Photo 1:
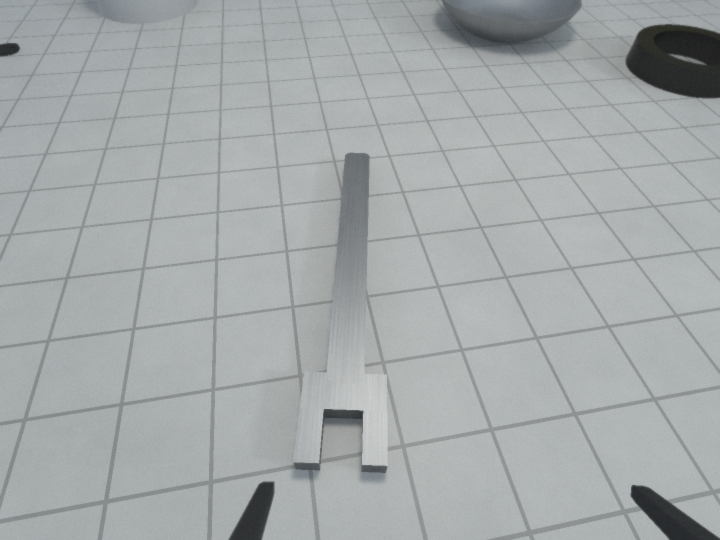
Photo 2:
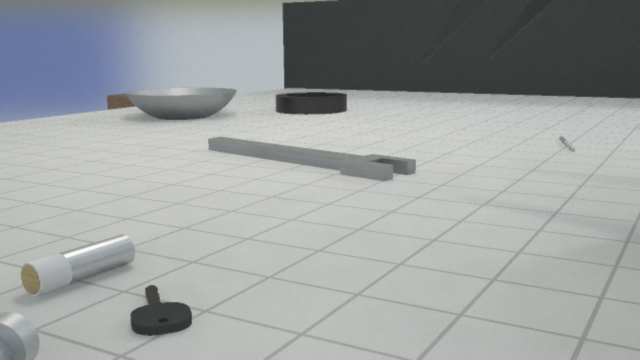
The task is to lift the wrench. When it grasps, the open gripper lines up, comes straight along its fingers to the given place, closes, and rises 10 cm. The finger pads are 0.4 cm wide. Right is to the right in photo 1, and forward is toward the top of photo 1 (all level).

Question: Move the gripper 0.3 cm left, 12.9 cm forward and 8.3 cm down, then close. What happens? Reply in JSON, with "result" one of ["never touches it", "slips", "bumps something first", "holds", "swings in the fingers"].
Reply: {"result": "holds"}

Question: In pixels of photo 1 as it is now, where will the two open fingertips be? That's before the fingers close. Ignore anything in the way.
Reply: (314, 285) and (471, 288)
